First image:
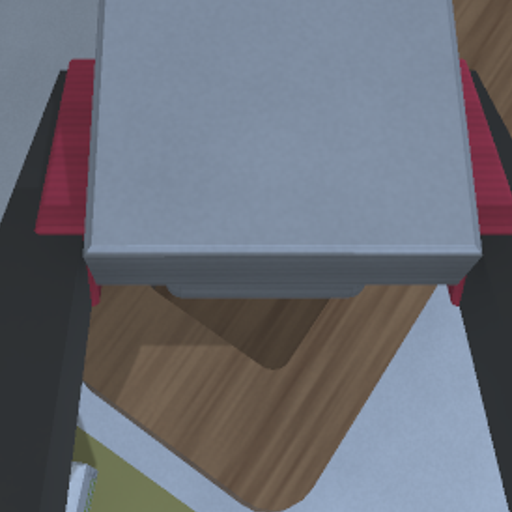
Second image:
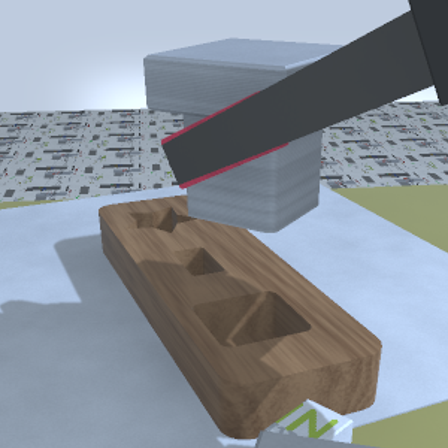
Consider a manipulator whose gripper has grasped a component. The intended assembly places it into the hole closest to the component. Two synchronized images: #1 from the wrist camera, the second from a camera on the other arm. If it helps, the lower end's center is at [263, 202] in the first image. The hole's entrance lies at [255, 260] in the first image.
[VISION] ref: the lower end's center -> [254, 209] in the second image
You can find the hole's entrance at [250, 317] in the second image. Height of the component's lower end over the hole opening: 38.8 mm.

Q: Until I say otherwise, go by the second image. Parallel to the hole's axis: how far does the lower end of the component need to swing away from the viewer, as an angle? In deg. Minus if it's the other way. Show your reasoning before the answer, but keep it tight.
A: Lower end at [254, 209]
30 mm back along its center line: [254, 110]
If it were straight, that would be at [255, 110]
The difference has a component of 0.1 px toward the viewer
At about 0.71 px/mm, that's 0.1 / 0.71 = 0.1 mm
Its upper end leans asin(0.1 / 30) = 0° that way
Answer: 0
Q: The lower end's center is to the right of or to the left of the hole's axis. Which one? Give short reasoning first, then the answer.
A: Lower end at [254, 209], hole at [250, 317]
Gap along the axis ≈ 38.8 mm
Pushed straight in, it lands at [253, 317]
Its miss has a component of 2.7 px to the right
Scale that way ≈ 2.88 px/mm
Offset = 2.7 / 2.88 = 0.9 mm
Answer: Right
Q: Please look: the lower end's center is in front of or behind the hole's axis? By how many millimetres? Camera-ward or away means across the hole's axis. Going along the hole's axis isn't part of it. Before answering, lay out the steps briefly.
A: The second image: lower end at [254, 209], hole at [250, 317]
The first image: lower end at [263, 202], hole at [255, 260]
Let g be the gap along the axis, d the offset away from the second image's camera, and s the offset to the right in the second image
s ≈ 0.9 mm
In the second image it looks 34.1 mm out along the axis: 0.88 g + 0.47 d = 34.1
In the first image it looks 0.2 mm across the axis (right is positive): 0.78 d + 0.63 s = 0.2
Solving: g = 39.0 mm, d = -0.5 mm
Answer: 0.5 mm in front
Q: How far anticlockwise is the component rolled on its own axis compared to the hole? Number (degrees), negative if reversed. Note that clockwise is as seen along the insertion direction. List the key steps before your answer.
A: Across its lower end, its midline runs from [212, 201] to [298, 218]
Matched to the hole, that would run from [235, 195] to [276, 225]
So it's rolled about 35° anticlockwise
Answer: 35
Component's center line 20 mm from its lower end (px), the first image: [268, 156]
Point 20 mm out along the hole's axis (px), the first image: [258, 230]
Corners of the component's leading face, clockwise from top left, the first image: [169, 115], [354, 114], [366, 297], [164, 298]
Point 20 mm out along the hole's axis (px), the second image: [250, 263]
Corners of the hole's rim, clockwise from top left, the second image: [189, 305], [273, 289], [315, 329], [223, 349]
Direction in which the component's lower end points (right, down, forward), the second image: [0.01, 0.85, 0.52]
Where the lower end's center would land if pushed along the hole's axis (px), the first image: [255, 265]
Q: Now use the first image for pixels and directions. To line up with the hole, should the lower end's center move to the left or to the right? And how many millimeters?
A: 0.2 mm left
